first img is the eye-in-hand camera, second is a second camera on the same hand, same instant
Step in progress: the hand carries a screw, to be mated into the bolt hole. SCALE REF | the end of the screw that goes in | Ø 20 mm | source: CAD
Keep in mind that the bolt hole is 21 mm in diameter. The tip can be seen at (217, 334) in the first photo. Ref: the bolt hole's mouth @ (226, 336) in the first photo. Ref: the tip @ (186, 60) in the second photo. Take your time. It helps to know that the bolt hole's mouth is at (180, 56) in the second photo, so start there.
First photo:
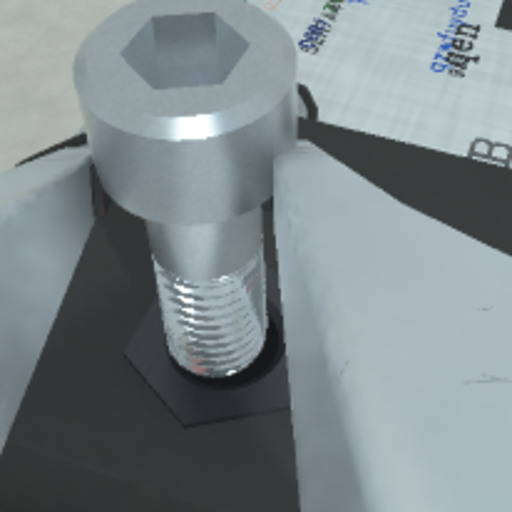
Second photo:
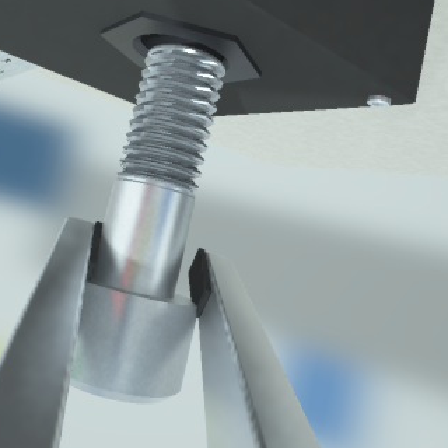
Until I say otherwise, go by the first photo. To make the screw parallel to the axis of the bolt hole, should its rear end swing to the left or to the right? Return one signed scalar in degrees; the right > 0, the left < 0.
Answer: 1
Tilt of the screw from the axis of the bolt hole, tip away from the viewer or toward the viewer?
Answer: Away
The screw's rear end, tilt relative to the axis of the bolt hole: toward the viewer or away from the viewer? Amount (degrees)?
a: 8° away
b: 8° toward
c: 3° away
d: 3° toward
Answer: d
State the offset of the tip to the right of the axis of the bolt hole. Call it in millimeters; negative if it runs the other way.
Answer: -2
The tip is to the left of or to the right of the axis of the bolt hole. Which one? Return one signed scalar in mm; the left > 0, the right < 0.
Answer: 2
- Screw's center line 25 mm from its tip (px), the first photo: (209, 261)
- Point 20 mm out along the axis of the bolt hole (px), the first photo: (222, 274)
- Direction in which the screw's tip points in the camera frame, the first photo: [-0.04, 0.69, 0.72]
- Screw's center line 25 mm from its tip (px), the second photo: (162, 158)
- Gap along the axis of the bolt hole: 1 mm
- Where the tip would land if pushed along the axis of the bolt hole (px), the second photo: (187, 58)
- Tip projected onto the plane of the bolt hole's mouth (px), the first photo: (217, 336)
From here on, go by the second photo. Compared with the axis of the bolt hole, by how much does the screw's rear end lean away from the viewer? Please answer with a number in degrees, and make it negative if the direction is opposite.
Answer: -3
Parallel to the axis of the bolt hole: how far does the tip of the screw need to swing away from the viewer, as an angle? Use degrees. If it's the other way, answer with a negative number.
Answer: -3
